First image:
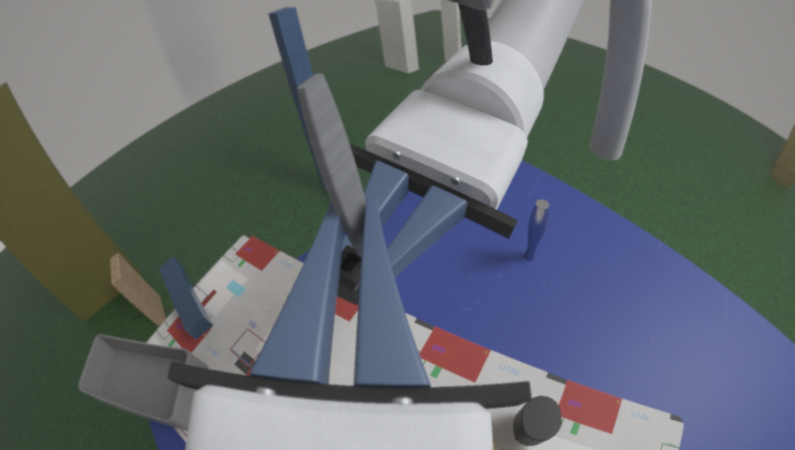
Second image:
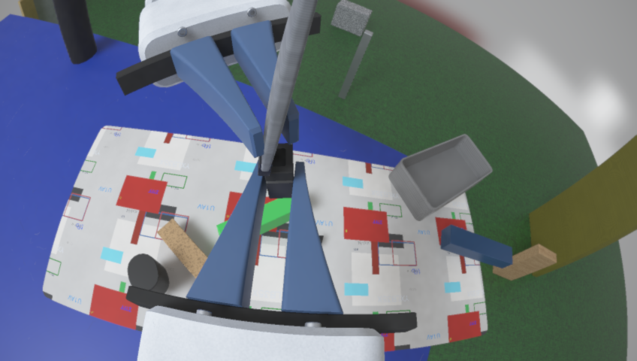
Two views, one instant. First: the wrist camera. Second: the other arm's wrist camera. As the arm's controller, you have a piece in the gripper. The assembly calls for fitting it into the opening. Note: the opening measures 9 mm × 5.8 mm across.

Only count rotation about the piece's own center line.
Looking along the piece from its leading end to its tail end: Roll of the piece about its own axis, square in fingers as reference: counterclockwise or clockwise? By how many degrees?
counterclockwise, 24°

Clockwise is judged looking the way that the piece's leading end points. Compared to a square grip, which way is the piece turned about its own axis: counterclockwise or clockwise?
clockwise

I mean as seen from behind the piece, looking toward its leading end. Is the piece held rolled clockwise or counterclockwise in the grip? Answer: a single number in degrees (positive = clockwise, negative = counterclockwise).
+24

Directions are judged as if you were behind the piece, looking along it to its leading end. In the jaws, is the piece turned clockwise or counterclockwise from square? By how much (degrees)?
clockwise, 24°
